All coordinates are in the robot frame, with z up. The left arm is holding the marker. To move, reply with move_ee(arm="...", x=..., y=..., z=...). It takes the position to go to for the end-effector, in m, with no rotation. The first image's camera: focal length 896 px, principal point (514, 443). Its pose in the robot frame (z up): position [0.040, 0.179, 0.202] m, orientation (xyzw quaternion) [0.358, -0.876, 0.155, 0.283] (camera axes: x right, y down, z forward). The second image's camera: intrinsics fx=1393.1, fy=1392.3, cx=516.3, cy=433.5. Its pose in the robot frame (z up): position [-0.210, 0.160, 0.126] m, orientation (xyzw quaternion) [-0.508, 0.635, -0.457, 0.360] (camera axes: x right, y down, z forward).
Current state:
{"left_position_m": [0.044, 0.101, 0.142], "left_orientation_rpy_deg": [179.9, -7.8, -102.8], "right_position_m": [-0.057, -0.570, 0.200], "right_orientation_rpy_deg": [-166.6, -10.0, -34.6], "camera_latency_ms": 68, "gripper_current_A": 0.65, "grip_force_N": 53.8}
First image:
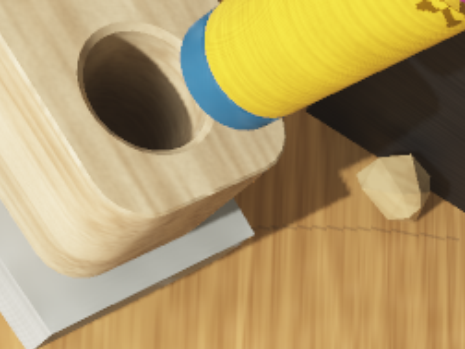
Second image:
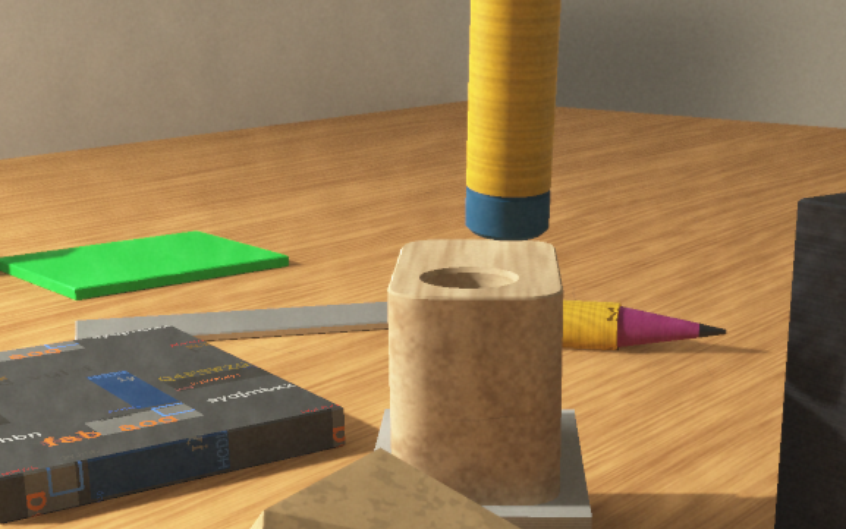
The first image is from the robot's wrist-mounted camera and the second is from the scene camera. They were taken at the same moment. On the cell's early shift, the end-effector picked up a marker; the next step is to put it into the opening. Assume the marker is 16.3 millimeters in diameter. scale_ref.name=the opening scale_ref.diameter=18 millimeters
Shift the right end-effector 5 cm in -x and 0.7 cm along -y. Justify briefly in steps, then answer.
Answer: Now at [-0.057, -0.570, 0.200]
Move by [-0.050, -0.007, 0.000]
x: -0.057 - 0.050 = -0.107
y: -0.570 - 0.007 = -0.577
z: 0.200 + 0.000 = 0.200
Final answer: move_ee(arm="right", x=-0.107, y=-0.577, z=0.200)
